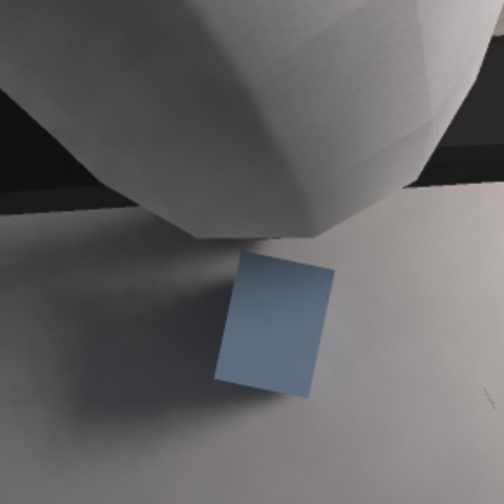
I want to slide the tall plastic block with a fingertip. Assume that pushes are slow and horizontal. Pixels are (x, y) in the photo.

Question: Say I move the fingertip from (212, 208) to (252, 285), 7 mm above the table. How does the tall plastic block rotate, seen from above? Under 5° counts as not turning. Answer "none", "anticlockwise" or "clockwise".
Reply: none

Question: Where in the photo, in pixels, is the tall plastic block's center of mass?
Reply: (274, 328)

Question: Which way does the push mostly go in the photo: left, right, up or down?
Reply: down
